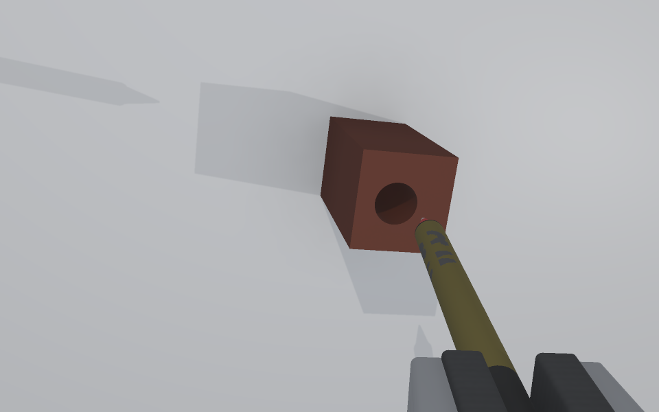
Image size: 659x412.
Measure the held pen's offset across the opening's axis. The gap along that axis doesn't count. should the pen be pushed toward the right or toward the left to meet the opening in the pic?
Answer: toward the right
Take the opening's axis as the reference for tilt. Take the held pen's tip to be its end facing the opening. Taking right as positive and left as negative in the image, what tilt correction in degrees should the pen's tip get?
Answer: -10°
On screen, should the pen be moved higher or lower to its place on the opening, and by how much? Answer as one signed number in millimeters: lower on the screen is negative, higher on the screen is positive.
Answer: -4.9 mm
